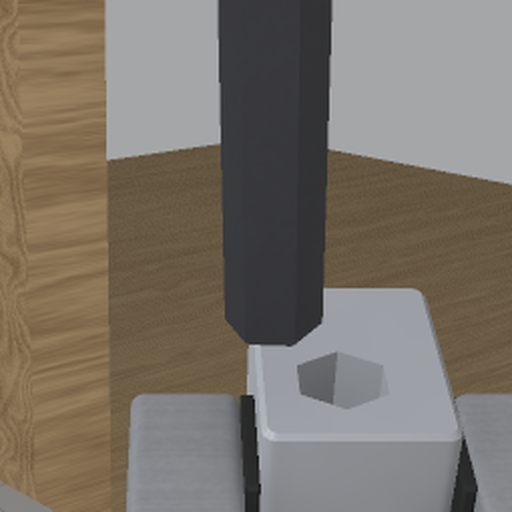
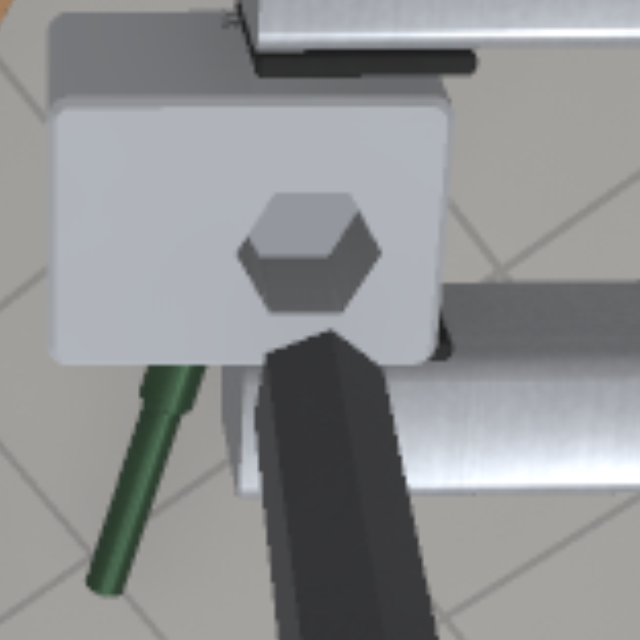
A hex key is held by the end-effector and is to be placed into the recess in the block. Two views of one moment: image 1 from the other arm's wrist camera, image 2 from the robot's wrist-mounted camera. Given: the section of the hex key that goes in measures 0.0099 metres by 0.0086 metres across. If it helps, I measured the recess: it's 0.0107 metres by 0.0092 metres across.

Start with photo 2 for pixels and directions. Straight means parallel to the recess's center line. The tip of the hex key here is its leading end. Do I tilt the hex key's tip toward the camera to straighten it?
No.

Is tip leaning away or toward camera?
toward

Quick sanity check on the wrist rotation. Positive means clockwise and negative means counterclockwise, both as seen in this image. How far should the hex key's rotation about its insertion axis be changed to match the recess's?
22°

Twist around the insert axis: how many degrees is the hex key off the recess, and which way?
22°, counterclockwise

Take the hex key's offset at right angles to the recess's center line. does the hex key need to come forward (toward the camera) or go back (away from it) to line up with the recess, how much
forward, 7.5 mm
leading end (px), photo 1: (273, 325)
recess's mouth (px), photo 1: (342, 379)
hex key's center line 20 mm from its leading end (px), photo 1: (274, 138)
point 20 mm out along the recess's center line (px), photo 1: (358, 205)
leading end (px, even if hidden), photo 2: (317, 388)
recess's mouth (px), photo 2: (309, 253)
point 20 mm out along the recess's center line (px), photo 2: (332, 361)
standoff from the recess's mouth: 6.9 mm
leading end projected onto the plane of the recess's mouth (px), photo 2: (309, 351)
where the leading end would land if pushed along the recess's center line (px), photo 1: (270, 382)
